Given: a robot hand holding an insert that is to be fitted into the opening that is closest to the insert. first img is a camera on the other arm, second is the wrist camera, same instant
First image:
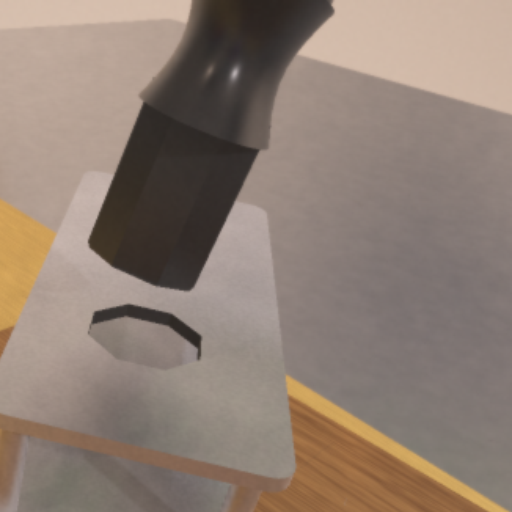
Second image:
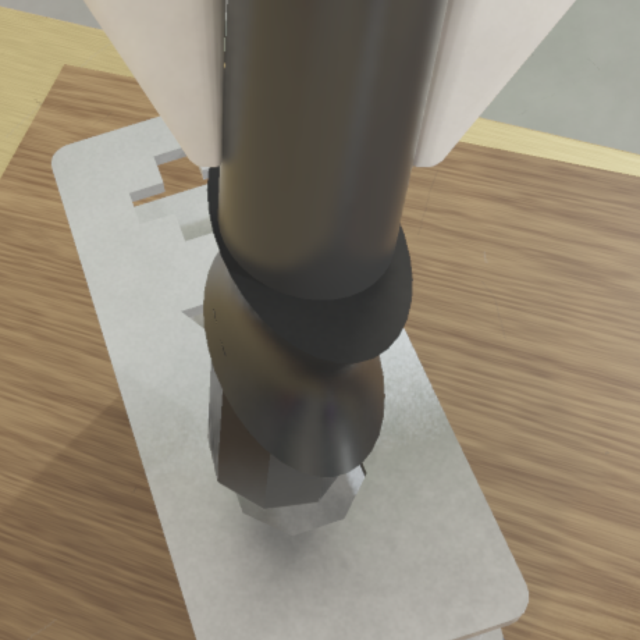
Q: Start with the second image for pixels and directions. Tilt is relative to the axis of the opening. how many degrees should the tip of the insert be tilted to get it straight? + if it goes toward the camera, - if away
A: -13°
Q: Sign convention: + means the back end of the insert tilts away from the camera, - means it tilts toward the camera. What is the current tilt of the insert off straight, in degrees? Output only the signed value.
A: +13
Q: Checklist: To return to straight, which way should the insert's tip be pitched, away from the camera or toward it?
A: The tip should be pitched 13° away from the camera.
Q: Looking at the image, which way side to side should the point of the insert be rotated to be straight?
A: Right
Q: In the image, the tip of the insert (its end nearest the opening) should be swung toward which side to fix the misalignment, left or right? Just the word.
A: right
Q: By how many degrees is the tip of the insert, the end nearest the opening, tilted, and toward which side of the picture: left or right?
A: 7° to the left
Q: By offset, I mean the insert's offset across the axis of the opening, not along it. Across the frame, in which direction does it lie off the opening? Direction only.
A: left
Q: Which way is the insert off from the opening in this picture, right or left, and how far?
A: Left, 2.9 mm
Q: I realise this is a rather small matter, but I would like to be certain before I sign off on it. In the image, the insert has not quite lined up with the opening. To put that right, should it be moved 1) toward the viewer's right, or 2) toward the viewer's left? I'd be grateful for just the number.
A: 1
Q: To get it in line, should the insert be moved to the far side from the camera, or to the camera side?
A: To the far side from the camera, 4.0 mm.
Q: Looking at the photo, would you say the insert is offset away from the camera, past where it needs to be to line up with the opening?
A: No
